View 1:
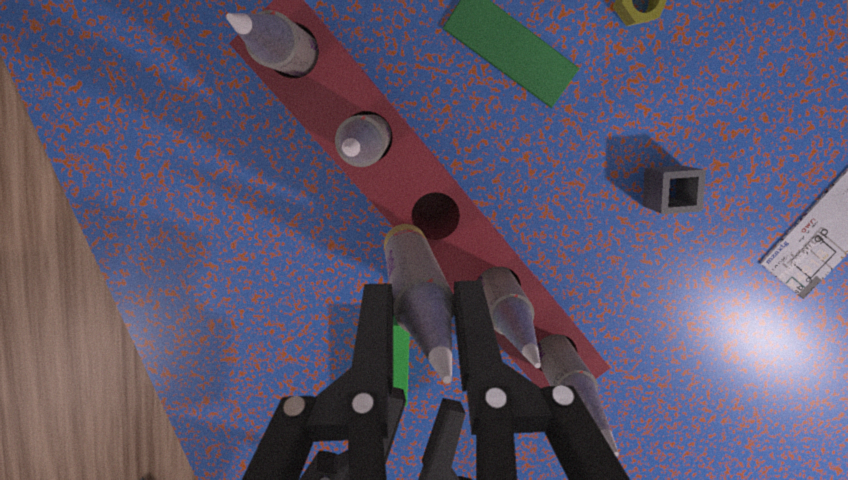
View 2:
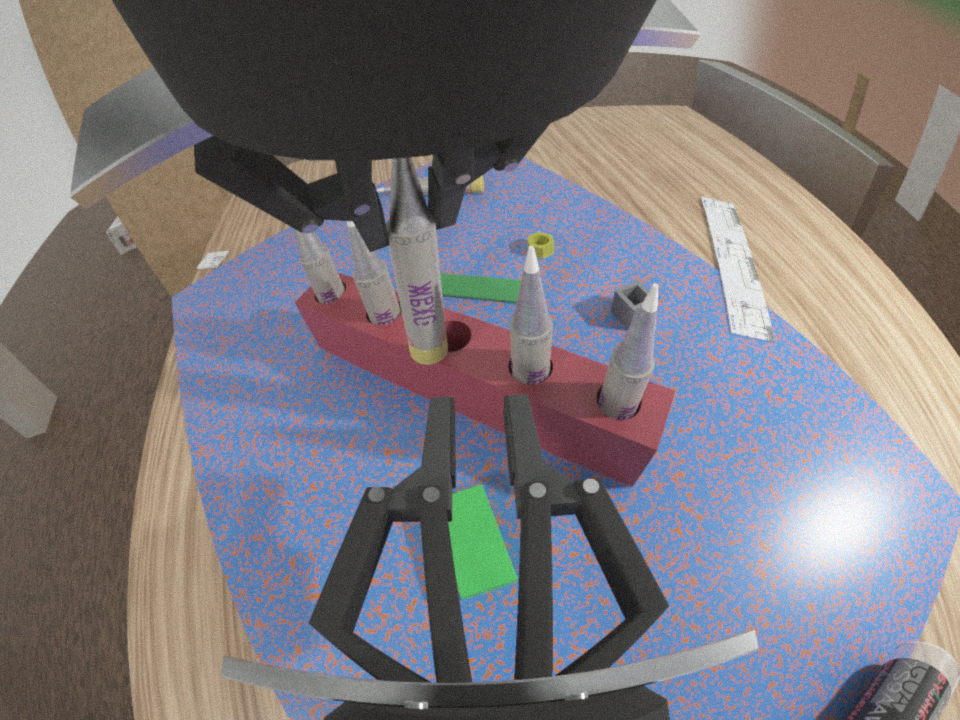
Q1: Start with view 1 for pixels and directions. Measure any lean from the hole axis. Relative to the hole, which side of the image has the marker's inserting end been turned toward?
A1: Left
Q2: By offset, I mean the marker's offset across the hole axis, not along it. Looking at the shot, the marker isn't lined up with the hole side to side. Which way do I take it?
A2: Right
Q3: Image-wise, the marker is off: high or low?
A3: Low
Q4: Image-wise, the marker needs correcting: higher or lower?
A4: Higher
